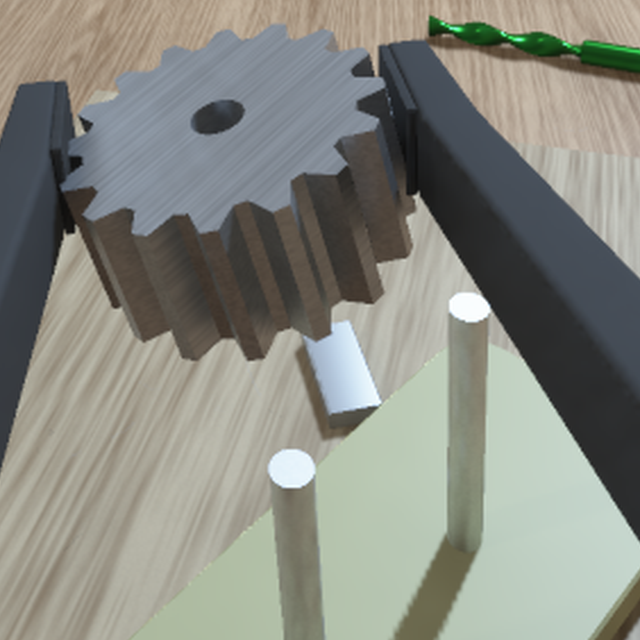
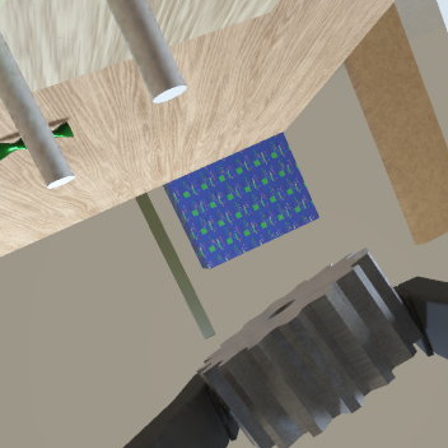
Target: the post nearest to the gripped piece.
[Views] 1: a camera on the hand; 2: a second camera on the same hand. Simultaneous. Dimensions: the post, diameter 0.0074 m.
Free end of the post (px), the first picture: [291, 468]
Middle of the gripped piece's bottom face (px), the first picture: [257, 234]
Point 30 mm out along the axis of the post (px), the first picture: [280, 328]
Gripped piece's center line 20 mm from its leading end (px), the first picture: [219, 122]
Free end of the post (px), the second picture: [170, 94]
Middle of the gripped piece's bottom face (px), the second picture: [281, 309]
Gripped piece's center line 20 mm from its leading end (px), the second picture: [333, 381]
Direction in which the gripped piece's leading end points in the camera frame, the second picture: [-0.58, -0.79, -0.19]
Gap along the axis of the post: 49.1 mm
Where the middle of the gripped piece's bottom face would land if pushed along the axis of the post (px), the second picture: [179, 88]
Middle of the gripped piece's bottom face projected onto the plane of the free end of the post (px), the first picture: [278, 475]

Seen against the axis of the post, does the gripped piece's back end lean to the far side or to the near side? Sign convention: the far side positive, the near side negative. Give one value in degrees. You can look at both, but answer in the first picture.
-1

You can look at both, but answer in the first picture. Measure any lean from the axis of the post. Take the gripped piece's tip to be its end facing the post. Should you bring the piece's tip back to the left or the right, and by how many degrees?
The left, 11°

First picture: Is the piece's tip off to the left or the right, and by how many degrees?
The right, 11°

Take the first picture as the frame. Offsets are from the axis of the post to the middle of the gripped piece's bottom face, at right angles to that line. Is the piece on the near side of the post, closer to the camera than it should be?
Yes

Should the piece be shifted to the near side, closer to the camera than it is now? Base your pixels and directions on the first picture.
No
